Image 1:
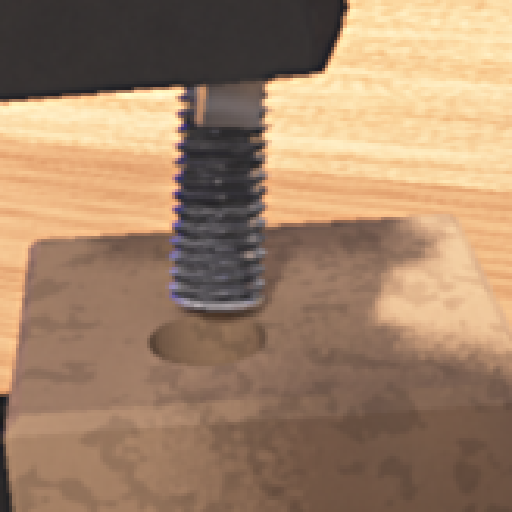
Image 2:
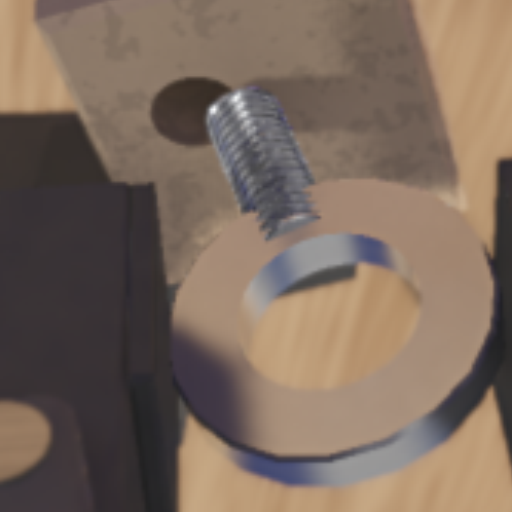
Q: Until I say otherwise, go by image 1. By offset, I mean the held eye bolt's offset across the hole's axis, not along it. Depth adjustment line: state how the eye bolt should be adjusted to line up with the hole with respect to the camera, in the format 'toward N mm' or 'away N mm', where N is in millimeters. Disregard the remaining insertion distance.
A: toward 2.9 mm
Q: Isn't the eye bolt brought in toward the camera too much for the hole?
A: No
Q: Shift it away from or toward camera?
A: Toward
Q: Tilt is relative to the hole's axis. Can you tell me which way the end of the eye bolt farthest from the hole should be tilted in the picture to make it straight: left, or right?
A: Left
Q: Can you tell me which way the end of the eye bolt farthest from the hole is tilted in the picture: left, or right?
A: Right
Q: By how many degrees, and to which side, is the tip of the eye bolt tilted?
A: 5° to the left
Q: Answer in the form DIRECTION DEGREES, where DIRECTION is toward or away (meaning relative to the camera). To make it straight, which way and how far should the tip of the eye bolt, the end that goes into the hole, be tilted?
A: away 13
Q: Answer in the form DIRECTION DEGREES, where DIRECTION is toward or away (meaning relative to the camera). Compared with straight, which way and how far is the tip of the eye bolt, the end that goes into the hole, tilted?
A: toward 13
